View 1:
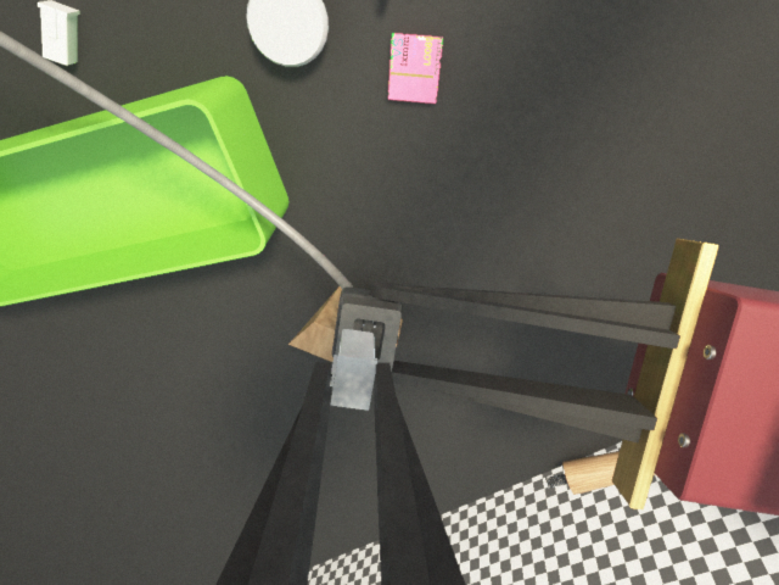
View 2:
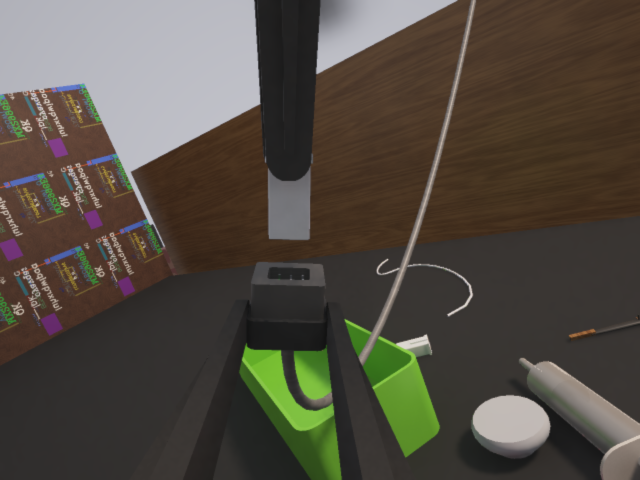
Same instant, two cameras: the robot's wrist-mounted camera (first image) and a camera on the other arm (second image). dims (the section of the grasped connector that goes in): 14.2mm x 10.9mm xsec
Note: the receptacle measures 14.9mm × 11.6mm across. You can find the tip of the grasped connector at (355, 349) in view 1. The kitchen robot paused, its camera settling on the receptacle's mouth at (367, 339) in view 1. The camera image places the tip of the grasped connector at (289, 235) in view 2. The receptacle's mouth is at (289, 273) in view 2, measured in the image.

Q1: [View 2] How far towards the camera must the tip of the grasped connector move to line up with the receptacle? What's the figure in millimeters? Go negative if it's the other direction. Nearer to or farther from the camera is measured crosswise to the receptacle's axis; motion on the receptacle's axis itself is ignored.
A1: +4.2
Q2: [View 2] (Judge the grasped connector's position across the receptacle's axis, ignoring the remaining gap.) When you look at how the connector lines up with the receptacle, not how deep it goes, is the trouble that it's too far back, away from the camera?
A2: Yes
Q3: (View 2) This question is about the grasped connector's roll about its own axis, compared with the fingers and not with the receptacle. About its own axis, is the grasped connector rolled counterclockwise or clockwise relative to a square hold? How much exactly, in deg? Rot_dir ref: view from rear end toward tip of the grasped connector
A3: Clockwise, 8 degrees
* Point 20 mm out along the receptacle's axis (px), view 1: (367, 357)
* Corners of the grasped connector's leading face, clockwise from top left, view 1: (342, 328), (374, 332), (367, 371), (336, 366)
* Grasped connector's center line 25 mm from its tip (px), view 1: (353, 378)
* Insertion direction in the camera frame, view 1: [-0.05, -0.20, 0.98]
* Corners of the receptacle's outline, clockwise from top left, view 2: (269, 266), (309, 268), (310, 280), (266, 278)
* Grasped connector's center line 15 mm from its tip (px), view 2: (289, 194)
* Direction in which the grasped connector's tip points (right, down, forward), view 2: [-0.02, 0.96, 0.29]
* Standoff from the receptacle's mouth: 12.8 mm
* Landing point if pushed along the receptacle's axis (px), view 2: (288, 269)
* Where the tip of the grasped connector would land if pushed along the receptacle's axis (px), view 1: (355, 339)
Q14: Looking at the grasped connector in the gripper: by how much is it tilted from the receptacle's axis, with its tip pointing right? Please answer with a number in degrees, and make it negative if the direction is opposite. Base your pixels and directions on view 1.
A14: 0
